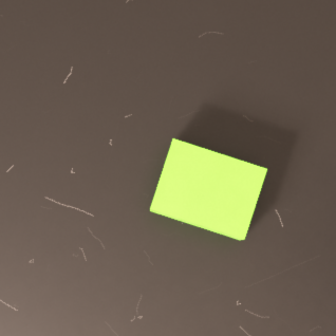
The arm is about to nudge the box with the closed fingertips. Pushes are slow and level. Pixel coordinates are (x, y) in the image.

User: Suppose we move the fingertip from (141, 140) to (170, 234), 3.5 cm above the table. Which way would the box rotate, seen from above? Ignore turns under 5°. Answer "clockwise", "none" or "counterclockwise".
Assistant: counterclockwise
